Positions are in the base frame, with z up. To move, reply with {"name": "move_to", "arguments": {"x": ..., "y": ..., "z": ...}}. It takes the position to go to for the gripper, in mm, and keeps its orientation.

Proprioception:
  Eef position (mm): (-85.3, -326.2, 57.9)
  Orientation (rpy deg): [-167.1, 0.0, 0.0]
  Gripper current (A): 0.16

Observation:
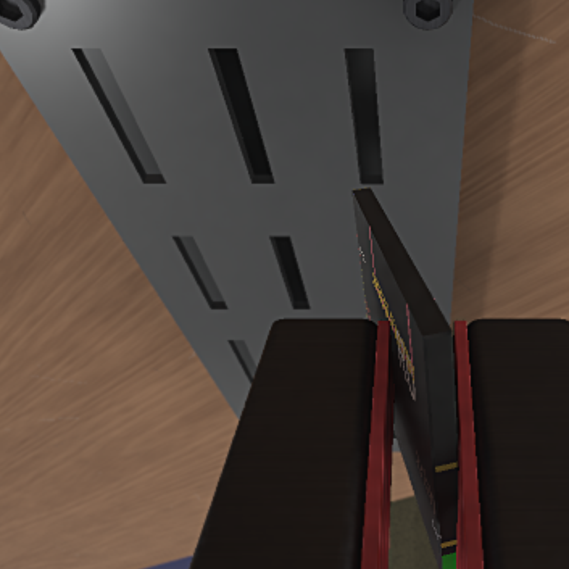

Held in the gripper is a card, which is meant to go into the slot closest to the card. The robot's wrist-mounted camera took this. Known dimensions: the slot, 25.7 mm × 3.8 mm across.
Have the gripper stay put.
{"name": "move_to", "arguments": {"x": -85.3, "y": -326.2, "z": 57.9}}
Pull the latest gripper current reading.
0.16 A
